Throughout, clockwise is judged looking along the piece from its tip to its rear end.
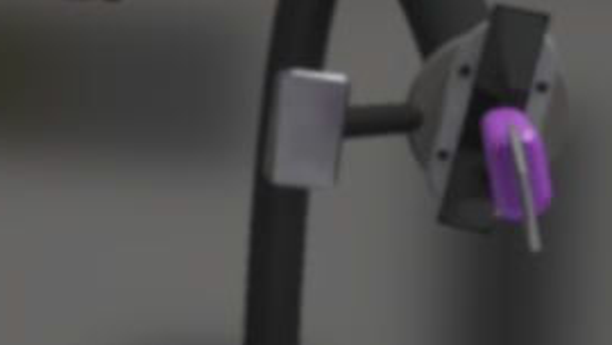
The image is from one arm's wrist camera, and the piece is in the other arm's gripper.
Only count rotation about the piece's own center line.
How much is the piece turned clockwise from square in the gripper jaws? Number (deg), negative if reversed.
-25.8

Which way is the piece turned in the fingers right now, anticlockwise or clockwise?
Anticlockwise
